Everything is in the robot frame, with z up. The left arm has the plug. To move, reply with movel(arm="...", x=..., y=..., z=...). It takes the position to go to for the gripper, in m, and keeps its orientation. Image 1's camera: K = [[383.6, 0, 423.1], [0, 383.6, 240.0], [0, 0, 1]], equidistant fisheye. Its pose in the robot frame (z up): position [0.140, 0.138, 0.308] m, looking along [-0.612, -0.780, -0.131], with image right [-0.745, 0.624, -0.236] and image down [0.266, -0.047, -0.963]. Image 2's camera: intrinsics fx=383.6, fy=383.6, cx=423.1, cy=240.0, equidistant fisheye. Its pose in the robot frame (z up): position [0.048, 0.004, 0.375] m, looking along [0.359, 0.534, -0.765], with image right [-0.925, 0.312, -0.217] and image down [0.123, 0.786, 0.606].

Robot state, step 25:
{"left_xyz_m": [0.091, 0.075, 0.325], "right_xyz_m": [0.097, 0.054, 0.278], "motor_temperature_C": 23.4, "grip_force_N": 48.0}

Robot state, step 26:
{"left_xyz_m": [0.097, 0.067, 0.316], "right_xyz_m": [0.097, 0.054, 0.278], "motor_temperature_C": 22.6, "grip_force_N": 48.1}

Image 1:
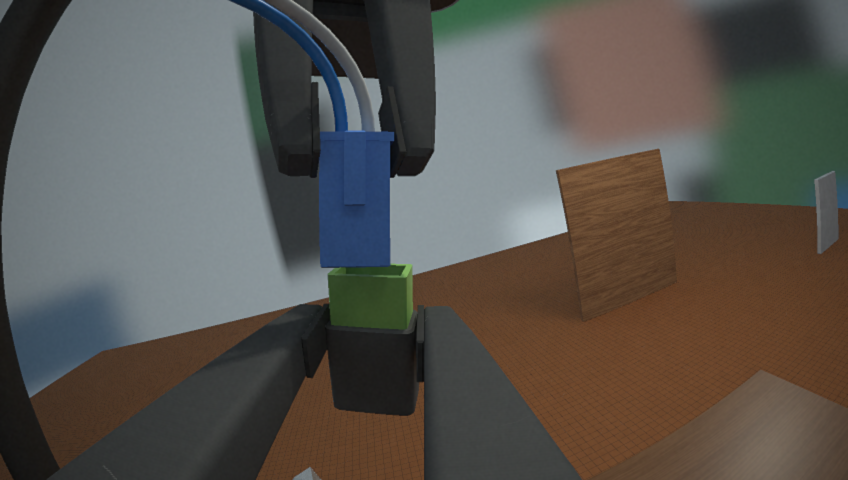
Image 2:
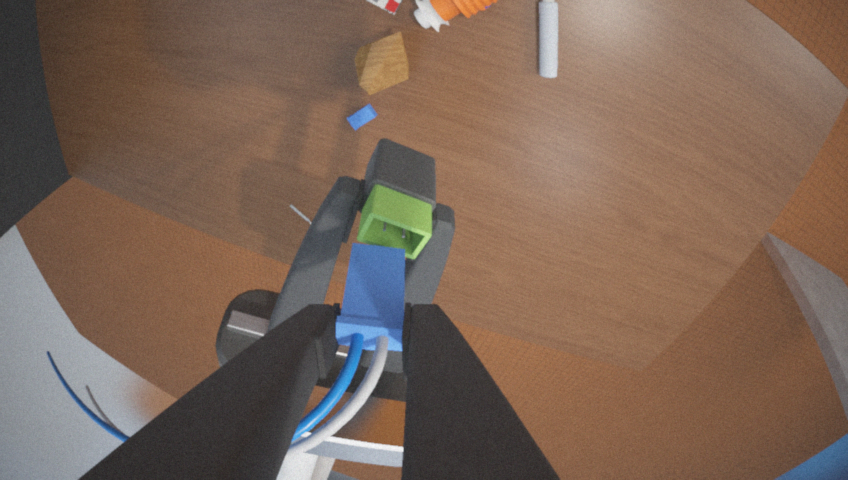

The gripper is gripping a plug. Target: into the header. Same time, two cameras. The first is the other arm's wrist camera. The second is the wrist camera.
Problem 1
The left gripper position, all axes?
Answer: [0.097, 0.067, 0.316]
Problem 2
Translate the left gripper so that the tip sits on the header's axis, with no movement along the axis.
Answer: movel(arm="left", x=0.091, y=0.064, z=0.316)
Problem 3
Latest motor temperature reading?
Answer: 22.6 C
